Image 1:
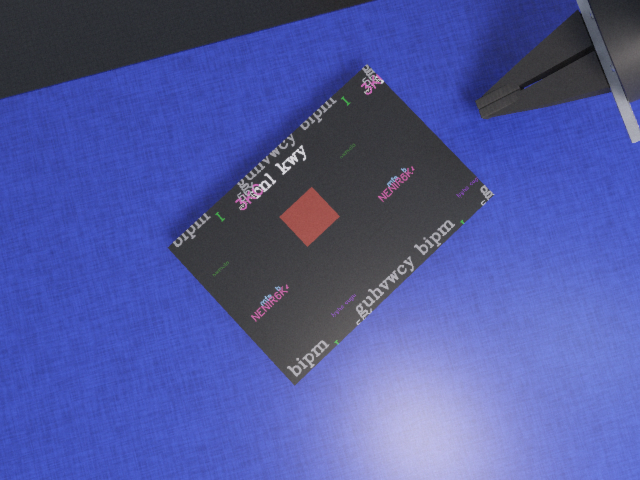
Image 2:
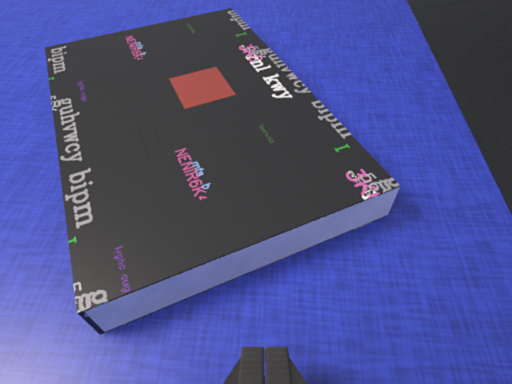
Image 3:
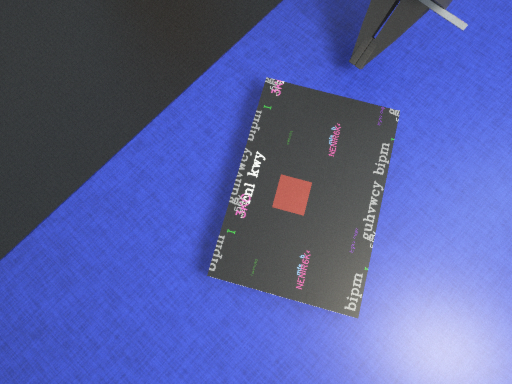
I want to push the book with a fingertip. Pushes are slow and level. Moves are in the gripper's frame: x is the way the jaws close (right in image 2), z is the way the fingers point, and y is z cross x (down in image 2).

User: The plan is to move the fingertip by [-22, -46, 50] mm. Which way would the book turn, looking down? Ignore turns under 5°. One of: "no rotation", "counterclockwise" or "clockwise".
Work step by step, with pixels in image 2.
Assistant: The push goes from [264, 366] to [214, 201].
In image 2, it goes mostly up.
The center of mass is at [187, 117]. Projected to the push's height, it's at [185, 109].
The push's line passes through the center of mass.
Pushing up, through the center of mass, slides it with almost no turn.
Answer: no rotation

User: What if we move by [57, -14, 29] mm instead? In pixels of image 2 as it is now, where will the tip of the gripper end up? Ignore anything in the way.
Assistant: [410, 288]

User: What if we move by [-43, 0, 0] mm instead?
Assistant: [130, 366]
